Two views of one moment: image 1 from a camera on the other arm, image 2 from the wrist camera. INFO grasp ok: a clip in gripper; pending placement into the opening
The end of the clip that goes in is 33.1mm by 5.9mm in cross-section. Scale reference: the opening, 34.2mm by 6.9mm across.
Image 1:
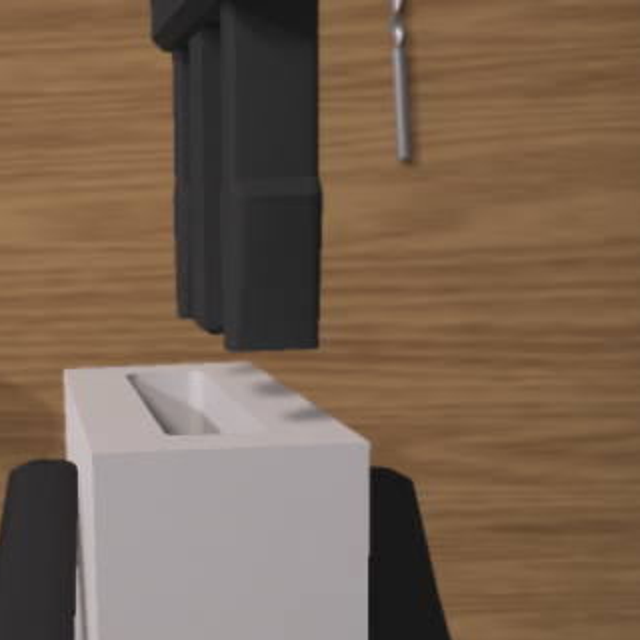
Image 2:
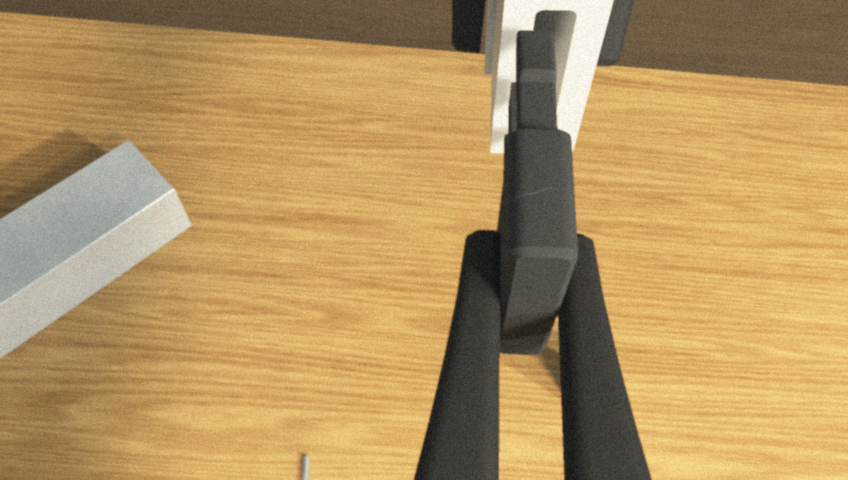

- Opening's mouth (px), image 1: (186, 398)
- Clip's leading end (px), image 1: (238, 330)
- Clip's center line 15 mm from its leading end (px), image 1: (236, 123)
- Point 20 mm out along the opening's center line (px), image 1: (181, 133)
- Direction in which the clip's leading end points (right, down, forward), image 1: [0.04, 0.98, 0.20]
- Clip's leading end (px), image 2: (526, 93)
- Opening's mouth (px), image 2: (544, 81)
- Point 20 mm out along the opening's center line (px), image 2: (547, 170)
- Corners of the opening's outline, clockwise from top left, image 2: (535, 9), (578, 10), (550, 139), (516, 138)
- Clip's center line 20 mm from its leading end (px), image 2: (527, 186)
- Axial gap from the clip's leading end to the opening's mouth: 5.4 mm
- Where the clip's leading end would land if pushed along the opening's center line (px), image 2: (525, 70)
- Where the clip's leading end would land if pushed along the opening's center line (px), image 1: (239, 401)
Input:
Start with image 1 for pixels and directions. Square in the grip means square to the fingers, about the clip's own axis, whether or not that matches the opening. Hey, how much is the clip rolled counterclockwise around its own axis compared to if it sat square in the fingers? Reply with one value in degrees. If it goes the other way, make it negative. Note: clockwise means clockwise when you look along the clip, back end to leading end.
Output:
0.0
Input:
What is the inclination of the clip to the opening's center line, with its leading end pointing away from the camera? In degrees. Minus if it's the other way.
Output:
0.0
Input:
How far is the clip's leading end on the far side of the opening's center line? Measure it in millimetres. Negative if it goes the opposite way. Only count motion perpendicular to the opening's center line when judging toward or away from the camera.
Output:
-2.3
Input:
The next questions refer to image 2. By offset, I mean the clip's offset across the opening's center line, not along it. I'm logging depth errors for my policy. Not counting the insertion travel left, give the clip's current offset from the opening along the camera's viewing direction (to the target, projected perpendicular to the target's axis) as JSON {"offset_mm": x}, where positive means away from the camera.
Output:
{"offset_mm": -3.3}
